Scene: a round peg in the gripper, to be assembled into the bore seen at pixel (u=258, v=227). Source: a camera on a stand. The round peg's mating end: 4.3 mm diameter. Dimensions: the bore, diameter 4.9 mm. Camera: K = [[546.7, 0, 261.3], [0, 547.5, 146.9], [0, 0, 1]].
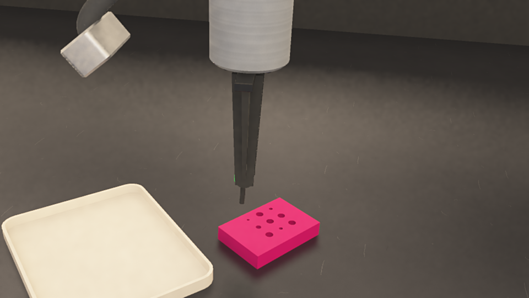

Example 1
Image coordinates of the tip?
(241, 202)
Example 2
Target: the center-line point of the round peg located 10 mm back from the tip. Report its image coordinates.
(242, 192)
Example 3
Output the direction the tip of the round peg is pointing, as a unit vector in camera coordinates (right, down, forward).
[-0.08, 0.87, 0.48]
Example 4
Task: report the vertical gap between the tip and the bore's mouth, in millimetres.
27.4
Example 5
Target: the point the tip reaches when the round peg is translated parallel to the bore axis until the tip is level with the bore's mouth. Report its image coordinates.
(240, 229)
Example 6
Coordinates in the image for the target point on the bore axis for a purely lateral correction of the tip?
(259, 200)
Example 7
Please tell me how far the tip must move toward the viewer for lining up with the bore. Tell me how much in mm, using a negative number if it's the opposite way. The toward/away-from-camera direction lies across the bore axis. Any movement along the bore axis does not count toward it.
-4.6
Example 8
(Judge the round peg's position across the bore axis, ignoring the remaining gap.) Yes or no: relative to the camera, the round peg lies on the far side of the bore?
No
